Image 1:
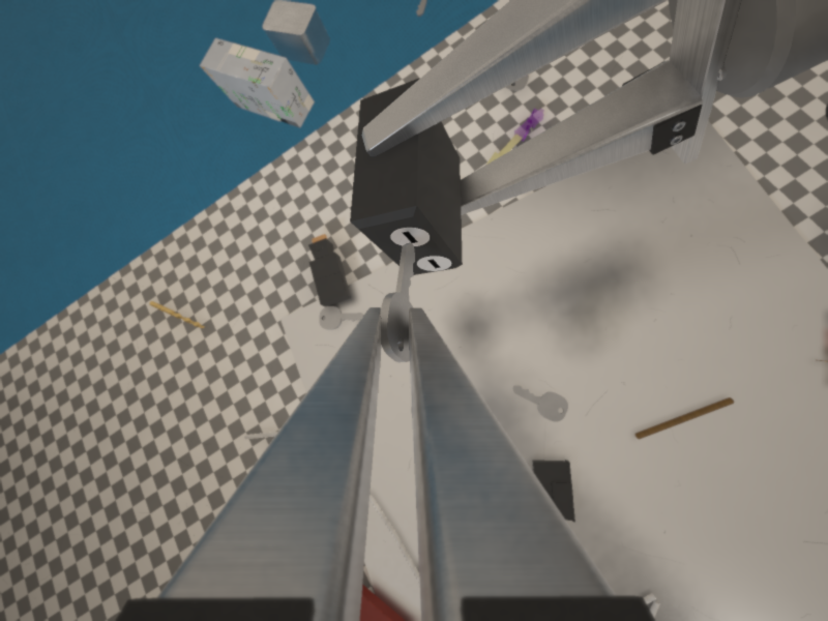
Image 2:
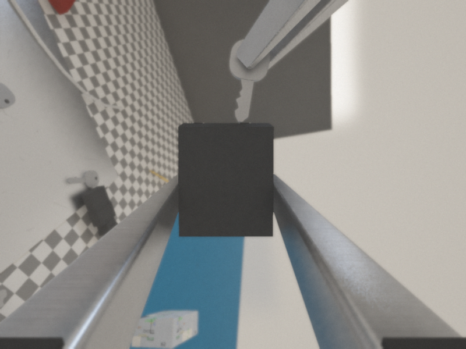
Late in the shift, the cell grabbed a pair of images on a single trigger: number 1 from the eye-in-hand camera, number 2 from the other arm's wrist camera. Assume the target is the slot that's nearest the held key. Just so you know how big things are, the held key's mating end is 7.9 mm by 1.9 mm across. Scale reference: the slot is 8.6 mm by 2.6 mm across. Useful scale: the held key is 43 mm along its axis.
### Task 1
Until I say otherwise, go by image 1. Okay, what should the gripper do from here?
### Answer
Tilt the held key's back end 5° right and 8° farther from the camera, pivoting on its tip. Shift the held key 2.2 mm closer to the camera. Then push it straight in.
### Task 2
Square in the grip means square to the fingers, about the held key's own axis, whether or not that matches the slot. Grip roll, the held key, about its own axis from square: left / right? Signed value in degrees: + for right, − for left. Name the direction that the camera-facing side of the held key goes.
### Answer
-26
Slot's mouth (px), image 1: [410, 237]
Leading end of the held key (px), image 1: [410, 244]
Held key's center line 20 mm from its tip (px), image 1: [403, 293]
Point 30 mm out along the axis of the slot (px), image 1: [408, 317]
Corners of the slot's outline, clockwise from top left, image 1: [401, 232], [408, 231], [418, 242], [411, 243]
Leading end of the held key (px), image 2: [239, 121]
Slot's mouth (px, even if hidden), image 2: [243, 124]
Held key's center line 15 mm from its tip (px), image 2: [244, 93]
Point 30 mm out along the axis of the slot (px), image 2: [243, 67]
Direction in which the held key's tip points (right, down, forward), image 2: [-0.16, 0.99, 0.01]
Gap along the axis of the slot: 1.8 mm
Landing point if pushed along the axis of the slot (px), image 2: [239, 125]
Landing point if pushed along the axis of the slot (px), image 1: [410, 240]
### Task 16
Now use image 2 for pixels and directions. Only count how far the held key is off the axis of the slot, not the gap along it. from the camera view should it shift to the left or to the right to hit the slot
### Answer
to the right
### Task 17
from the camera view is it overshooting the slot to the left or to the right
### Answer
to the left
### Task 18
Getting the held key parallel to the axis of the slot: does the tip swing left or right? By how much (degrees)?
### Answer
9° right
